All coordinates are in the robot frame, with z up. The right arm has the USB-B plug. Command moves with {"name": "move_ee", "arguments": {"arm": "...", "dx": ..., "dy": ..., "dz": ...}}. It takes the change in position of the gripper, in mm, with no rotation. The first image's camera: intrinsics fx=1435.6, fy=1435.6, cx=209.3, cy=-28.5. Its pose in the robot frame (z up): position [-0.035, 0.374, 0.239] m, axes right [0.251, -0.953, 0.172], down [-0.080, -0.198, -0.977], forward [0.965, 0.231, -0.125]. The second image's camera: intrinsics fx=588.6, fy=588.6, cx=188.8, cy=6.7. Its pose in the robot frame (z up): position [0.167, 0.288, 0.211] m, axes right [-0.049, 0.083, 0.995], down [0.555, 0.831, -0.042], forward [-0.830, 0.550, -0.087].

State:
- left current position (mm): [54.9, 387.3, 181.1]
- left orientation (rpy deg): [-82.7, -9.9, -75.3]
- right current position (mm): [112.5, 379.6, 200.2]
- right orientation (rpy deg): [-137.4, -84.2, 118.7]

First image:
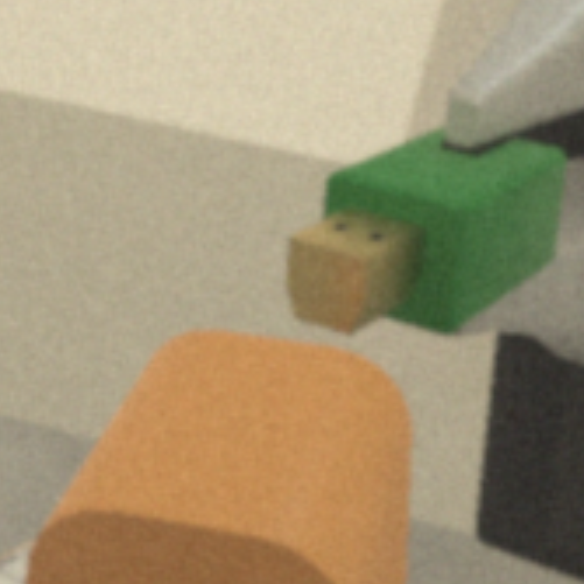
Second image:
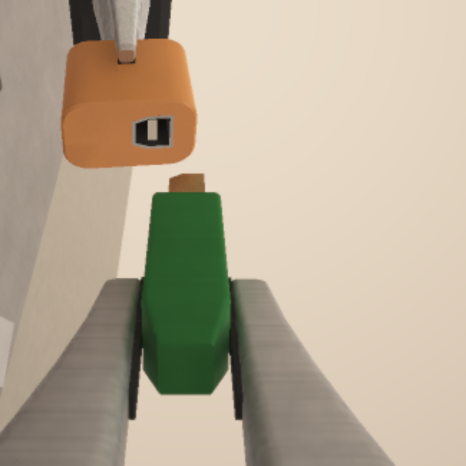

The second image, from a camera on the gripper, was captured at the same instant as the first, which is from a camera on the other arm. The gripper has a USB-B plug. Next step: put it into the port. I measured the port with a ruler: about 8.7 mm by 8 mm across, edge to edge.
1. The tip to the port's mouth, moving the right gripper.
{"name": "move_ee", "arguments": {"arm": "right", "dx": -15.3, "dy": -1.4, "dz": -8.6}}
